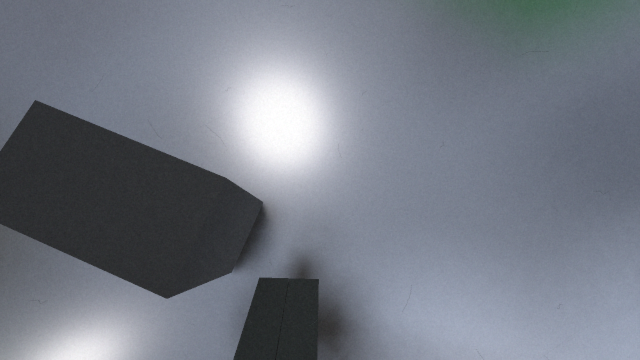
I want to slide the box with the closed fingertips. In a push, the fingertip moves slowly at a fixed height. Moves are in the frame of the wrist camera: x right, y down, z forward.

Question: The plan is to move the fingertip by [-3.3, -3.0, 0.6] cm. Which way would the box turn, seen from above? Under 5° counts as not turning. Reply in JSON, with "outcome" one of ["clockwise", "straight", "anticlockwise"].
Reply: {"outcome": "anticlockwise"}

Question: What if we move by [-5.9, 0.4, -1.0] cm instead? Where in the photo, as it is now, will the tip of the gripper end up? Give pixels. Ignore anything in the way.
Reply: [97, 320]
